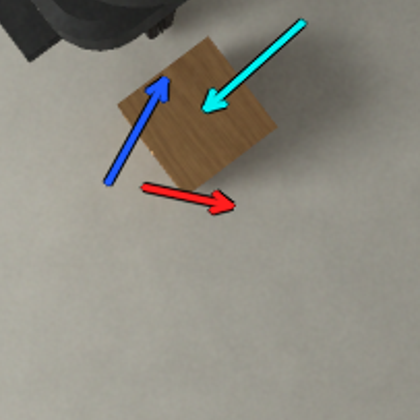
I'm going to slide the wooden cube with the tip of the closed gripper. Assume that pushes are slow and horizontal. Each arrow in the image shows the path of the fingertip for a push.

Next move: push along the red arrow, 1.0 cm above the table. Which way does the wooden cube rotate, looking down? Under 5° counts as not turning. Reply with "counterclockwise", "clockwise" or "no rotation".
counterclockwise
